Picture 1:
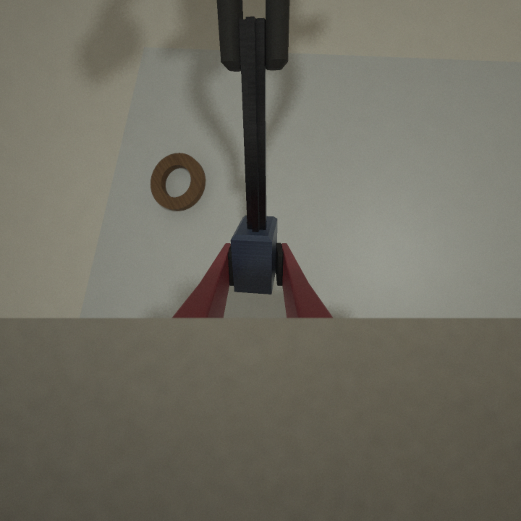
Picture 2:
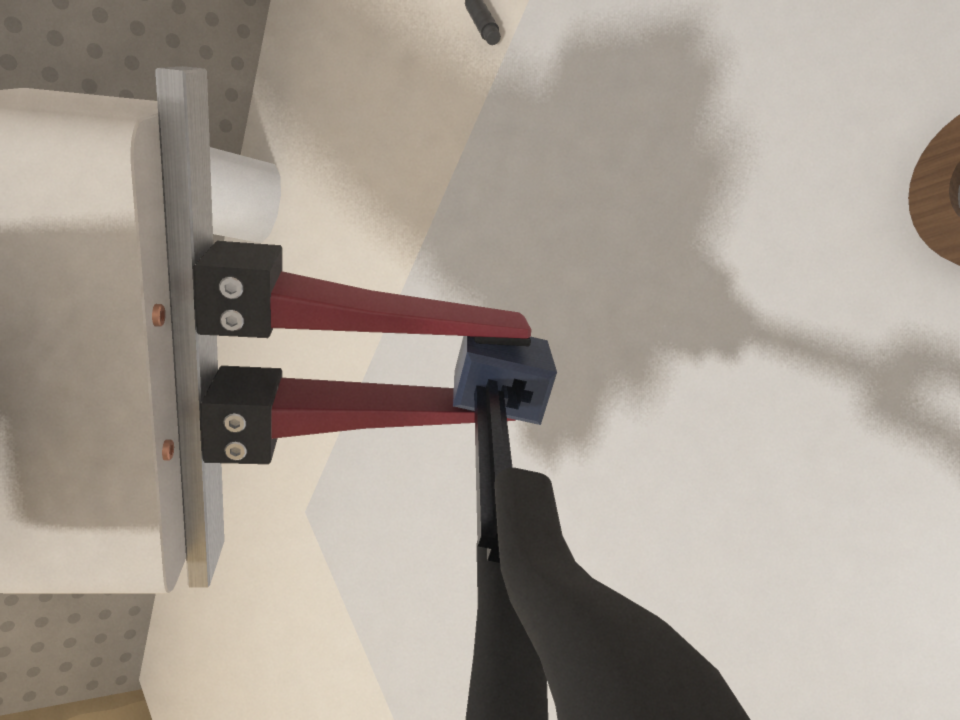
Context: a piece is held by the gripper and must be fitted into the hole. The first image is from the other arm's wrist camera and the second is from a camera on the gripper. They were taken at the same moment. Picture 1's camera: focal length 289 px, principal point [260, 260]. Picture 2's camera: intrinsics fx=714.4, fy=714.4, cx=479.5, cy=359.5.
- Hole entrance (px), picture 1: [256, 222]
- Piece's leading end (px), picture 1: [257, 228]
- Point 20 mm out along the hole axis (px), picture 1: [255, 171]
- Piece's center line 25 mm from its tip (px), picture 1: [255, 160]
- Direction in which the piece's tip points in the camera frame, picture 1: [0.01, 0.87, 0.49]
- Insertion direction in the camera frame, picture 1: [0.01, 0.87, 0.49]
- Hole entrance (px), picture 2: [516, 394]
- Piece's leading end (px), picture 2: [488, 392]
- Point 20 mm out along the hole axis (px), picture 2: [522, 430]
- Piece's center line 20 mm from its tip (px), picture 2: [491, 429]
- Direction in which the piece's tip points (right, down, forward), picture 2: [-0.02, -0.37, 0.93]
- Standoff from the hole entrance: 0.2 mm
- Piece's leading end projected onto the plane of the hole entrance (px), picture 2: [488, 392]
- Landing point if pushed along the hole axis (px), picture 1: [257, 228]
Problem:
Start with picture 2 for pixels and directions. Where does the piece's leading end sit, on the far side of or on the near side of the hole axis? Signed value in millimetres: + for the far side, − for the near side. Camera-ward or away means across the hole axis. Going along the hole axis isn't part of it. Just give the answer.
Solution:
-1.4
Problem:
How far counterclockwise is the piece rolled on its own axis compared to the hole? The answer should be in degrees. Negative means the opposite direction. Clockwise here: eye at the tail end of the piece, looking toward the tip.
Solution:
-1
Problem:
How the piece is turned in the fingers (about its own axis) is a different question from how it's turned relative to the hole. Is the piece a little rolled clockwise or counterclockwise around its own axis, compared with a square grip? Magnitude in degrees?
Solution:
1° clockwise
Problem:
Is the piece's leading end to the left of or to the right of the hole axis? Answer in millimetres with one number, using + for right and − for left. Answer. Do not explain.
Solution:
-6.8
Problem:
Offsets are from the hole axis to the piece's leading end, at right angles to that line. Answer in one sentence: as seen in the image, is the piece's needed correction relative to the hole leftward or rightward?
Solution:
Its needed correction is rightward.
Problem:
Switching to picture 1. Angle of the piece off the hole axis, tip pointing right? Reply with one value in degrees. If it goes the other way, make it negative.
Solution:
0
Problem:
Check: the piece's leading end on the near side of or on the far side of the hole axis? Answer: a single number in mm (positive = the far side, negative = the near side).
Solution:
-6.9
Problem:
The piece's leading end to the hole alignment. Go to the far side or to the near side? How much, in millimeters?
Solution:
6.9 mm to the far side
